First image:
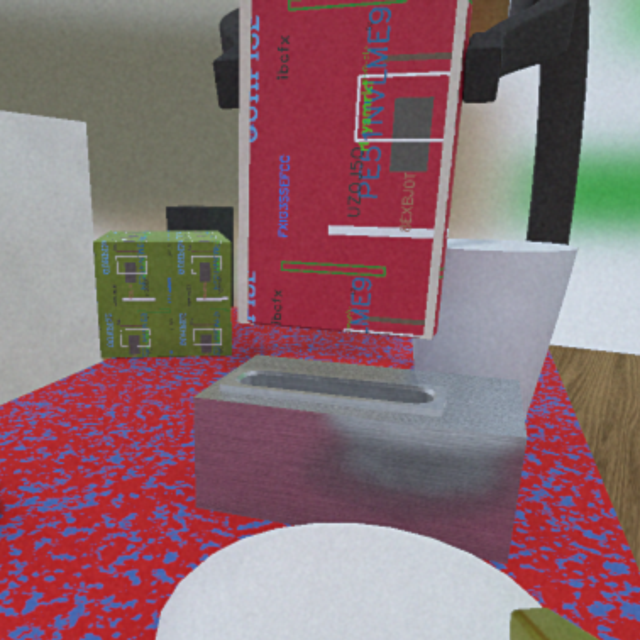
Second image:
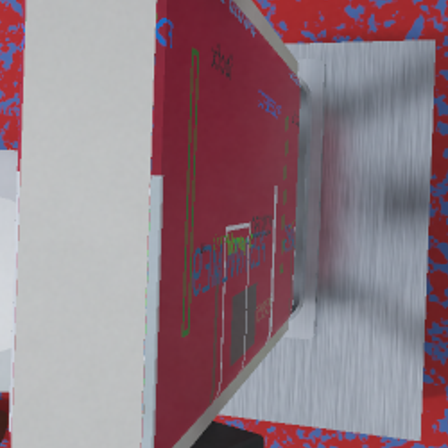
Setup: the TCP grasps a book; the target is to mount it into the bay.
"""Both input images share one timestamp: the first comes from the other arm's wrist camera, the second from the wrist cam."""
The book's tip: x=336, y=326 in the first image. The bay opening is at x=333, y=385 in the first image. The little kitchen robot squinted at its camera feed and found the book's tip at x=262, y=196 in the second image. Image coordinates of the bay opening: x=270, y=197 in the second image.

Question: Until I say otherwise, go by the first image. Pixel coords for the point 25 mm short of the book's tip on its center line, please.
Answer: x=340, y=260
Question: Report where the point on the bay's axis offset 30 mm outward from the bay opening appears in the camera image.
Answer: x=336, y=310
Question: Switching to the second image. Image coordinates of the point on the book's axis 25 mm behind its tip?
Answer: x=244, y=196
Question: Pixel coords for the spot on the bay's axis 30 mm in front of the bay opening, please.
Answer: x=251, y=197
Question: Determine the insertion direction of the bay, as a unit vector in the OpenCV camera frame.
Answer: [0.31, 0.01, 0.95]
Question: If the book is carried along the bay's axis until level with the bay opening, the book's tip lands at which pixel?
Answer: x=276, y=197
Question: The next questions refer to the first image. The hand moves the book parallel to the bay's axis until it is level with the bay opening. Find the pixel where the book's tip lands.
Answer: x=333, y=384
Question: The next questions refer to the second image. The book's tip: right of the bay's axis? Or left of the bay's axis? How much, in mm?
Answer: 1.9 mm right
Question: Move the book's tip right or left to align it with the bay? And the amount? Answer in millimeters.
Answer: 1.9 mm left
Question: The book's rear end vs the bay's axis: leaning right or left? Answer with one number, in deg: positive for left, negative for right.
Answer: -0.1
